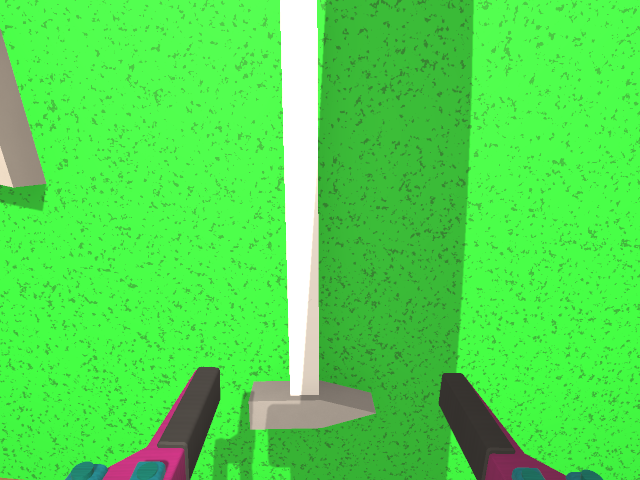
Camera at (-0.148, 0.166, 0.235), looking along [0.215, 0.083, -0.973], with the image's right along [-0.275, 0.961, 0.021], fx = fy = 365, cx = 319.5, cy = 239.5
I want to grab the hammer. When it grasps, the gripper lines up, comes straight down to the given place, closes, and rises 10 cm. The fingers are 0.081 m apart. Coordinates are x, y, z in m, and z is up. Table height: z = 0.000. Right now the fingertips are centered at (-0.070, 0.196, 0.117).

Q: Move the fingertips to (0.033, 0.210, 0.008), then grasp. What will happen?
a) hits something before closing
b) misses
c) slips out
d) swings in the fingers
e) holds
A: c
